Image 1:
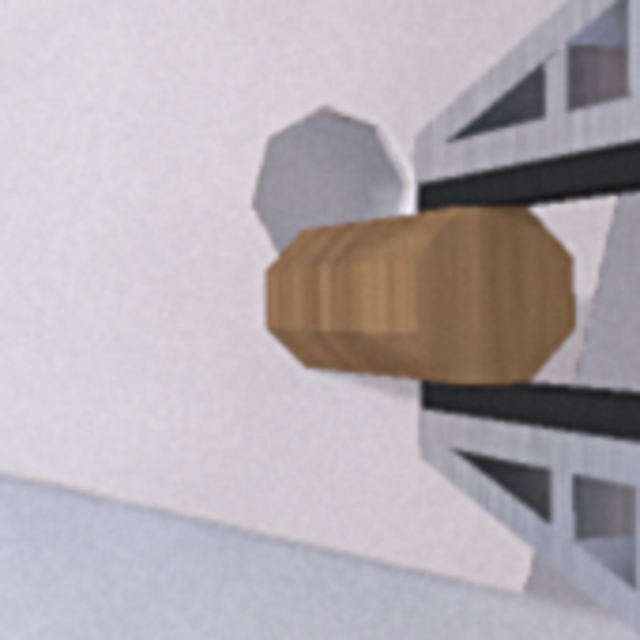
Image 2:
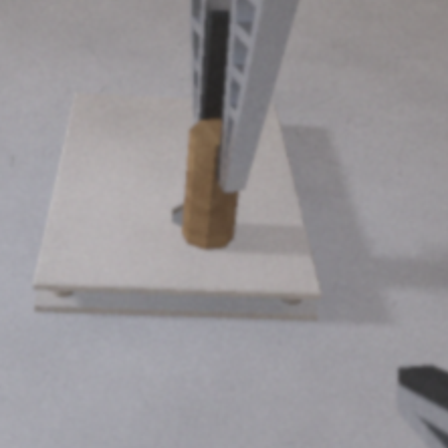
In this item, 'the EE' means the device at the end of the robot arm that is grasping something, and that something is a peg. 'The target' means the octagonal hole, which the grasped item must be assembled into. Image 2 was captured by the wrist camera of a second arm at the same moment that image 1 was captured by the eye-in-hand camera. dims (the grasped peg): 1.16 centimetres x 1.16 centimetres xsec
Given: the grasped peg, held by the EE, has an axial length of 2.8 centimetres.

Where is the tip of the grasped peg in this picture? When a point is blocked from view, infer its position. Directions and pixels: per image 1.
x=330, y=298
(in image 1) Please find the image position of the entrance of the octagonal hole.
x=336, y=194
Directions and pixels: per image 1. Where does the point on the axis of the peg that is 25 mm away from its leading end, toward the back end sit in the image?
x=475, y=295
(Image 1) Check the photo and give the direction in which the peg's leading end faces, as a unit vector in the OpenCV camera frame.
[-0.25, -0.01, 0.97]
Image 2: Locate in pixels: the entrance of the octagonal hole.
x=199, y=216
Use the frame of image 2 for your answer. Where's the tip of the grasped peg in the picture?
x=207, y=235
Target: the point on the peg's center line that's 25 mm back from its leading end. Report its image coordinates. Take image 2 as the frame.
x=216, y=143
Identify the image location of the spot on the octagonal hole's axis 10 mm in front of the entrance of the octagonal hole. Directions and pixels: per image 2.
x=202, y=181
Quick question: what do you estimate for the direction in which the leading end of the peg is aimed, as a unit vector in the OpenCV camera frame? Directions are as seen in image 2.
[-0.09, 0.85, 0.52]
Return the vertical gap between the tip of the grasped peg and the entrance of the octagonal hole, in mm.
0.2 mm
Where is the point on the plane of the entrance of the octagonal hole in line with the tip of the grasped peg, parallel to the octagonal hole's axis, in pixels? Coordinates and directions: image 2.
x=207, y=236
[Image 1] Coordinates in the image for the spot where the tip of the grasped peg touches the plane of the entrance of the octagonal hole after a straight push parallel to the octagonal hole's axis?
x=330, y=298
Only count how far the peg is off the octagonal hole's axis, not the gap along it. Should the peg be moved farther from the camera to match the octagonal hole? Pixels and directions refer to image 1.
Yes
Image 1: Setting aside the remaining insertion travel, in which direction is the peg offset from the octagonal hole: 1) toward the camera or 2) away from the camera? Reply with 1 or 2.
1
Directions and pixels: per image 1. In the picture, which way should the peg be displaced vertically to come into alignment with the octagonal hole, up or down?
Up
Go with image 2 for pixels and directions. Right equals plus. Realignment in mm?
-2.4 mm
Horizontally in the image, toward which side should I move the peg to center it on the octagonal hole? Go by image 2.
The left.
